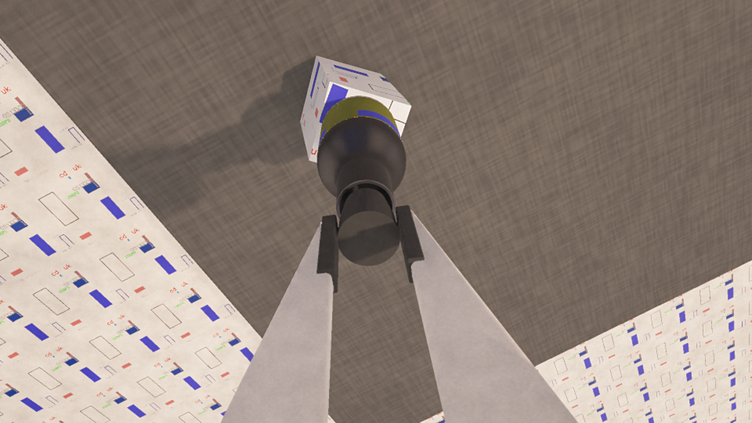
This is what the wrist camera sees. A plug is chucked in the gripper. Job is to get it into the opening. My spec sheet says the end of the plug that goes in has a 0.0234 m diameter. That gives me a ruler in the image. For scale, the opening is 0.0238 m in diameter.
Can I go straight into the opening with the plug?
Yes. It's lined up and straight, so push it straight in.
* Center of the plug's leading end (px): (365, 207)
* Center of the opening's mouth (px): (366, 207)
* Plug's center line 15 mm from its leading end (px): (367, 223)
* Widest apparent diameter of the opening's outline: 53 px
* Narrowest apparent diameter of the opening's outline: 48 px
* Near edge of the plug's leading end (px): (364, 188)
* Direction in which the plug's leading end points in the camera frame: [-0.06, -0.45, 0.89]
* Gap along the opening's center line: 0.2 mm
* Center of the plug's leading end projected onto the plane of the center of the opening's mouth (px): (365, 207)
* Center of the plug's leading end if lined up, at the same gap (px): (366, 207)
